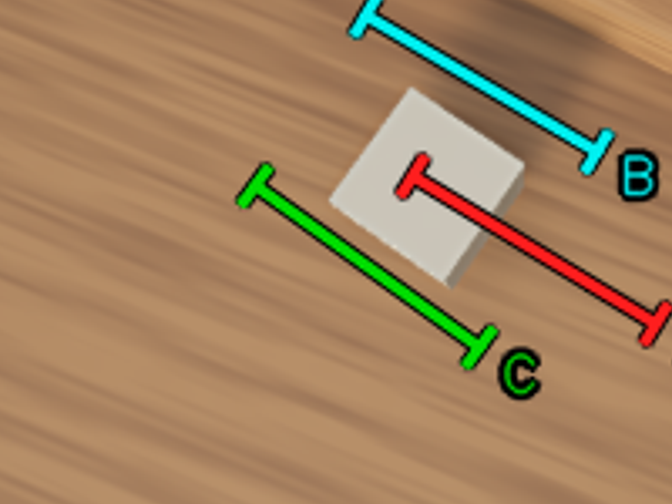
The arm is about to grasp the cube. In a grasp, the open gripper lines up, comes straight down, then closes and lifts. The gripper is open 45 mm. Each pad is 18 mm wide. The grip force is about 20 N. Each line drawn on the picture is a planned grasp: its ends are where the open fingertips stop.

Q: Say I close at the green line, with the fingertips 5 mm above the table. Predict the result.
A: It's held firmly, and lifts cleanly.
